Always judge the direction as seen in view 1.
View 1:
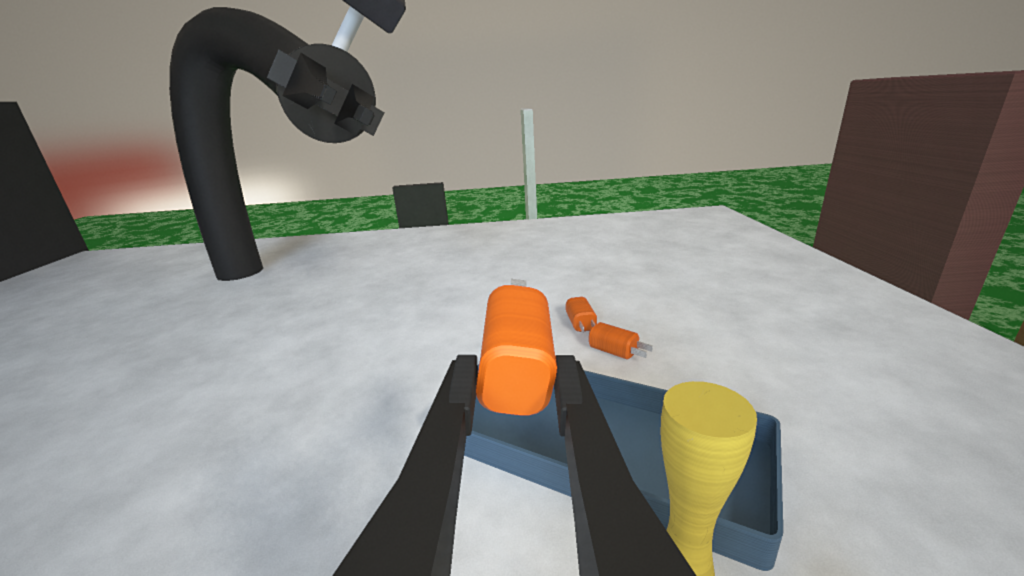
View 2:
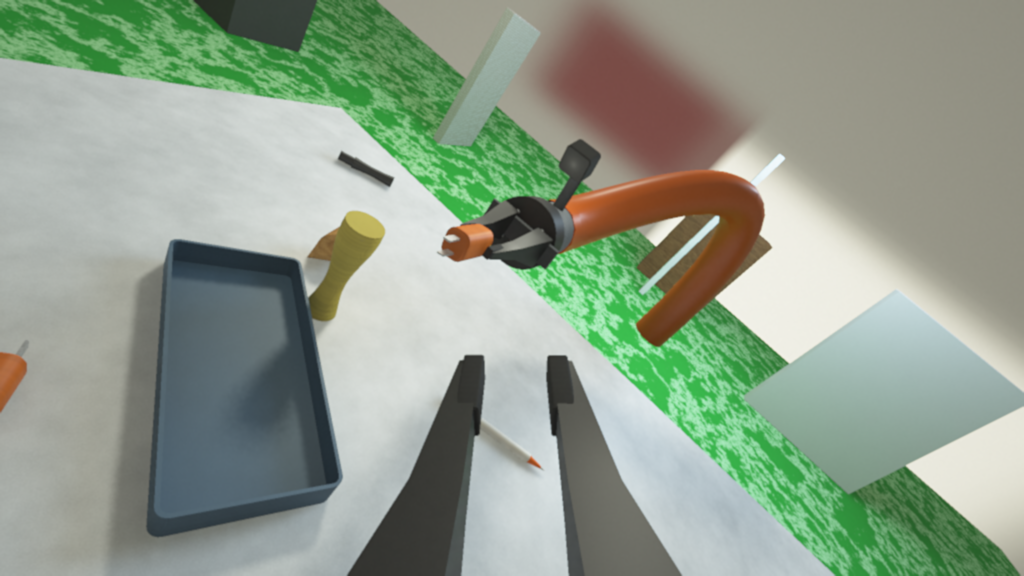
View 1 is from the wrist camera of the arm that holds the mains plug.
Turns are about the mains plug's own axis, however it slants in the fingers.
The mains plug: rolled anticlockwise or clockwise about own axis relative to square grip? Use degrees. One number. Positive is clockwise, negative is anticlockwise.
8
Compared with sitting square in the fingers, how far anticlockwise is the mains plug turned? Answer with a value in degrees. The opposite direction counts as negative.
-8
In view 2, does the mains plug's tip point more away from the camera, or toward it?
Toward
